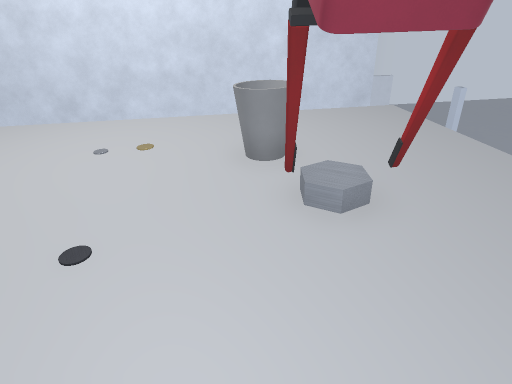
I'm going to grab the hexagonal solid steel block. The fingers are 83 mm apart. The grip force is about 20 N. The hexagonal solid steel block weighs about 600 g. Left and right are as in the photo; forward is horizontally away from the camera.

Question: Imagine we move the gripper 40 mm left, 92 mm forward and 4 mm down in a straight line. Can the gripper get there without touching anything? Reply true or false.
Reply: true
